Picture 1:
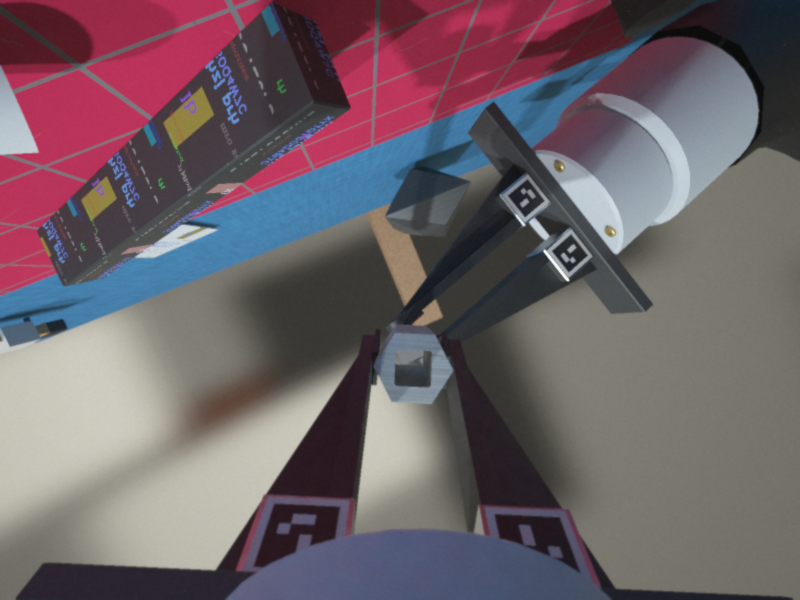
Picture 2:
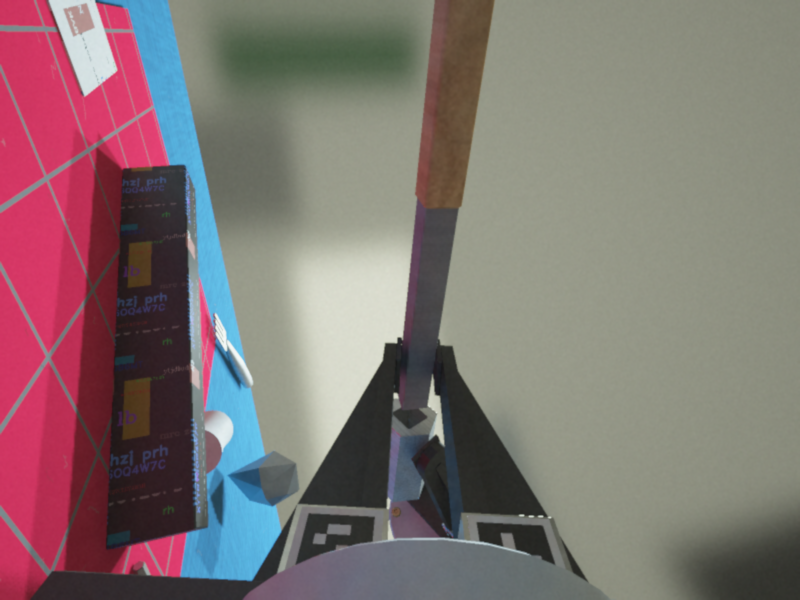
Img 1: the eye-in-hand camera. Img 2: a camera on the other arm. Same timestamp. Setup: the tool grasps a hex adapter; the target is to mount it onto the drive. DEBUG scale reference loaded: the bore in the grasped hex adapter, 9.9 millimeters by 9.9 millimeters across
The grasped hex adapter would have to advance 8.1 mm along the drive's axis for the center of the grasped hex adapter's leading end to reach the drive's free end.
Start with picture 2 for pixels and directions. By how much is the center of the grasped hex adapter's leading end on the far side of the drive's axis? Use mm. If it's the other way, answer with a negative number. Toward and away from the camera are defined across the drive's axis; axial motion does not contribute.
0.0
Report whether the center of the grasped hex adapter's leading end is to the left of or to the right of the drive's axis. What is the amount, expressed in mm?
0.0 mm
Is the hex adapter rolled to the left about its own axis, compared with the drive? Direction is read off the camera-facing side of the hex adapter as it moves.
No
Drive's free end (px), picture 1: [408, 348]
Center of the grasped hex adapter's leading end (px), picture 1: [409, 351]
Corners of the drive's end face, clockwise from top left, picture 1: [392, 342], [414, 331], [425, 354], [402, 365]
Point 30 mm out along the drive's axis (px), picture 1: [412, 359]
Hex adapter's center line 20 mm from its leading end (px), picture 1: [411, 358]
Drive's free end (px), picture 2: [412, 399]
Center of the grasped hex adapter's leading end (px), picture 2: [409, 415]
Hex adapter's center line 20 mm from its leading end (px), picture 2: [405, 450]
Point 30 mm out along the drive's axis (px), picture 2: [404, 454]
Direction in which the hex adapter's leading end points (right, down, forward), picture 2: [0.08, -0.84, -0.53]
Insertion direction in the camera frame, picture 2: [0.08, -0.85, -0.53]
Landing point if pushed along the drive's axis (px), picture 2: [411, 399]
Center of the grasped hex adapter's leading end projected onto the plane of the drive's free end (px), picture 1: [408, 348]
